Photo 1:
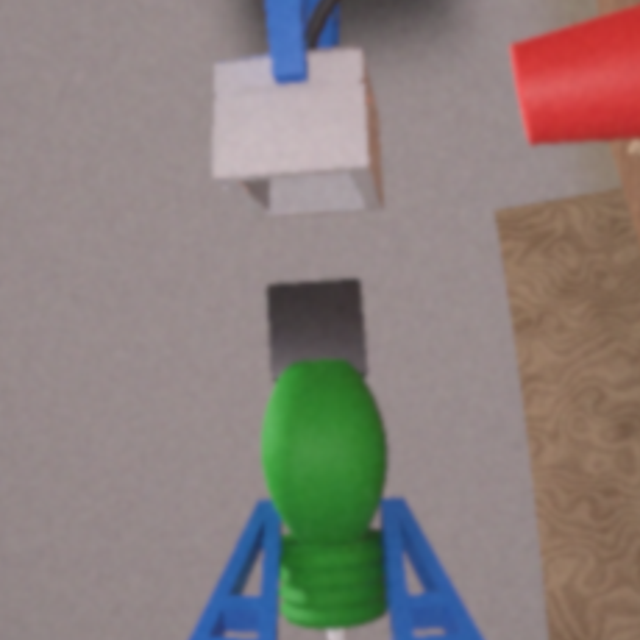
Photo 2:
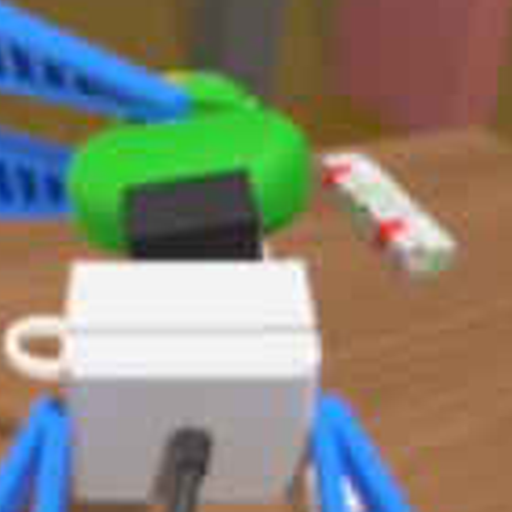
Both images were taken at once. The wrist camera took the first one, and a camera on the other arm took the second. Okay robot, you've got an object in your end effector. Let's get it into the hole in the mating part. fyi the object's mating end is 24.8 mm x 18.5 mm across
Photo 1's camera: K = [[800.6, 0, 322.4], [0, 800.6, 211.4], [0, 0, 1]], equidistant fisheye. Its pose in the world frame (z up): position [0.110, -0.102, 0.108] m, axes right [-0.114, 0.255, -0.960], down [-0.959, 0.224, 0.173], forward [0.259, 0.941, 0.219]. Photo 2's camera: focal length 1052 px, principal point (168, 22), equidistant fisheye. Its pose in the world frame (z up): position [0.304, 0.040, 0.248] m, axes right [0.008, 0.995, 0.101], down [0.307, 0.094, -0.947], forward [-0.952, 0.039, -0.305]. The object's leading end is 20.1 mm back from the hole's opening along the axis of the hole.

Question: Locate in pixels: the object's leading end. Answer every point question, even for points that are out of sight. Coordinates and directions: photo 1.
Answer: (314, 291)
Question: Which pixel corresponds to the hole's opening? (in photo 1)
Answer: (306, 196)
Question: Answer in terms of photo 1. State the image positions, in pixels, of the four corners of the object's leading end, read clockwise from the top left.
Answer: (268, 283), (358, 277), (354, 299), (276, 304)
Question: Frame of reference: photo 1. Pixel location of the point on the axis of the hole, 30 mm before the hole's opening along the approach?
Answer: (310, 338)
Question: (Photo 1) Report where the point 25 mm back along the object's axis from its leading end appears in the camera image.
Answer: (322, 411)
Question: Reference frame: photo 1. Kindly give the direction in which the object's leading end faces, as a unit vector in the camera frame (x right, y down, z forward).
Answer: [-0.07, -0.96, 0.28]
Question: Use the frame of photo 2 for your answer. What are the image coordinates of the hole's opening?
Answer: (187, 334)
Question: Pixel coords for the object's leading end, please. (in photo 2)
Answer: (198, 267)
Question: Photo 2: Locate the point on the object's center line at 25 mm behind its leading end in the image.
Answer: (190, 199)
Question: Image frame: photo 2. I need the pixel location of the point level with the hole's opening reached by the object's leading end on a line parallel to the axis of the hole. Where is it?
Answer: (201, 337)
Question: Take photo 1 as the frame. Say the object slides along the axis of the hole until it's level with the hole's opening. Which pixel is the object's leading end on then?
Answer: (311, 198)
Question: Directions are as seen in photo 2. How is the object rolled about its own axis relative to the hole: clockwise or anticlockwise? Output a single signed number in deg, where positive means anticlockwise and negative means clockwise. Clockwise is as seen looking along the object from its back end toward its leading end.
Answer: -9
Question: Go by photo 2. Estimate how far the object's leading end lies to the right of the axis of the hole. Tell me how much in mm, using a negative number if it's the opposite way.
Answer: 2.3
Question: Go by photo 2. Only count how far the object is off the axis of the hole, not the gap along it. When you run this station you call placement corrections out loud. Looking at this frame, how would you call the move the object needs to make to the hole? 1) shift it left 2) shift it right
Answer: 1
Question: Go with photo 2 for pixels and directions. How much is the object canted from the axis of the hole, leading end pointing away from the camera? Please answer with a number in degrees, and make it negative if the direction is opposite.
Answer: -2
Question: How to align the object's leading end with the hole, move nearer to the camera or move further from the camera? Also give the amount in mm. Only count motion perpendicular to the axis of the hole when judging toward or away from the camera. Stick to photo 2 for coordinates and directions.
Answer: 0.8 mm nearer
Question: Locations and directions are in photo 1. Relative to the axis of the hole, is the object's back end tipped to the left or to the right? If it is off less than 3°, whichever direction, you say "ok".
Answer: ok
